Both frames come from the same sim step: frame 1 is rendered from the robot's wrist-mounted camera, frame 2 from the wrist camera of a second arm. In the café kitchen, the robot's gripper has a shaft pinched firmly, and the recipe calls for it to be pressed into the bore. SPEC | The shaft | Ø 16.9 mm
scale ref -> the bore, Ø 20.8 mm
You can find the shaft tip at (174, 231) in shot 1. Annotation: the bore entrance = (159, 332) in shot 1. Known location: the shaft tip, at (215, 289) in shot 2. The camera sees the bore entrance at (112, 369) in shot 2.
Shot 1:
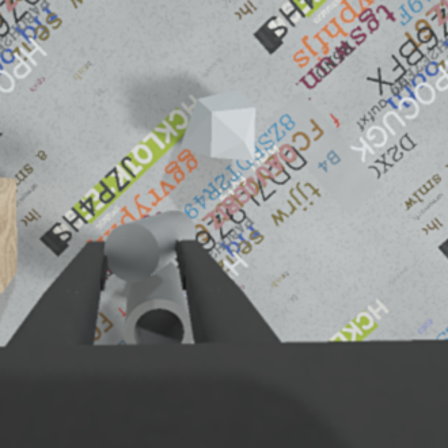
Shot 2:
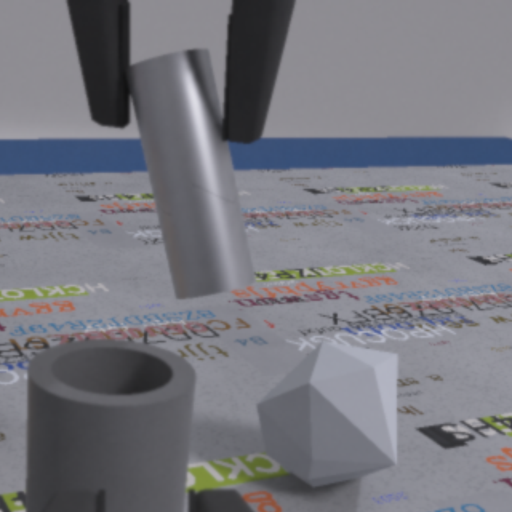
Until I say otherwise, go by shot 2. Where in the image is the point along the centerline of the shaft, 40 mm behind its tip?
(173, 93)

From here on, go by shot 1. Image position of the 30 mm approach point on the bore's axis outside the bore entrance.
(162, 374)

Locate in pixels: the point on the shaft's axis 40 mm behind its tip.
(139, 248)

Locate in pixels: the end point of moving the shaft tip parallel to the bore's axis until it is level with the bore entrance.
(173, 230)

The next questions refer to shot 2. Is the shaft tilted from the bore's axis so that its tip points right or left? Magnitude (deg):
right, 17 deg

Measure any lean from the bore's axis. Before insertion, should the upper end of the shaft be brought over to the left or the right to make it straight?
right

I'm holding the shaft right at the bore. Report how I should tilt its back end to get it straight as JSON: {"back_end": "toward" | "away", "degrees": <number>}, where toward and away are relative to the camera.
{"back_end": "toward", "degrees": 12}

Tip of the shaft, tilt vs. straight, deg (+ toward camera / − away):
12°

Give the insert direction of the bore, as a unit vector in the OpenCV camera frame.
[-0.07, 0.92, 0.40]

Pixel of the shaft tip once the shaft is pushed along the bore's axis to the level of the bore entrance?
(214, 303)

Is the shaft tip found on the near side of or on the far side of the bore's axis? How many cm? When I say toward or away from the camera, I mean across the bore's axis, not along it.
far side, 3.93 cm

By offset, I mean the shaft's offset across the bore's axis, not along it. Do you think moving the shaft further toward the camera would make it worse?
No

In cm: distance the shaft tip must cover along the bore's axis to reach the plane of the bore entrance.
0.31 cm

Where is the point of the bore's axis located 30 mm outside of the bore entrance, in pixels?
(121, 194)
